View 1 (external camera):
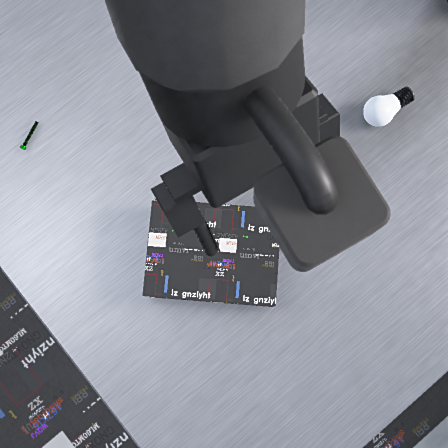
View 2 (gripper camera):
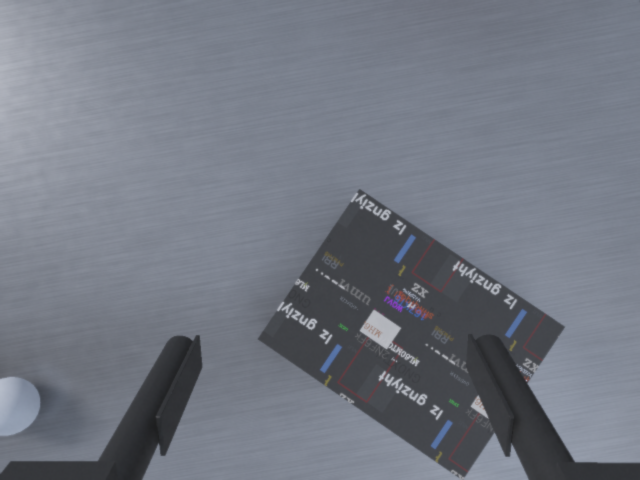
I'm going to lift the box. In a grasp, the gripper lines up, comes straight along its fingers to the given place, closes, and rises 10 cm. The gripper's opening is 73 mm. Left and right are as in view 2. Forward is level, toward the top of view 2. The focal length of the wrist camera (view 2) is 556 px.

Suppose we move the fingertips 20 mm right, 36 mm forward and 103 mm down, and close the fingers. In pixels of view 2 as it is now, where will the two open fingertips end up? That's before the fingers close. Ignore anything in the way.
(298, 235) and (456, 234)

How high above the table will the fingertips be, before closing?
51 mm

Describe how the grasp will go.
The fingers miss it, and close on air.

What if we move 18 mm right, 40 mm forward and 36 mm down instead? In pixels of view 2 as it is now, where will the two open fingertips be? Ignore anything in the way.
(277, 216) and (492, 214)

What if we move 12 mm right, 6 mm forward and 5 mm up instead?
(241, 330) and (516, 329)

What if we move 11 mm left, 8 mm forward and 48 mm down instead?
(202, 306) and (403, 305)

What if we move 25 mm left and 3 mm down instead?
(116, 349) and (375, 348)
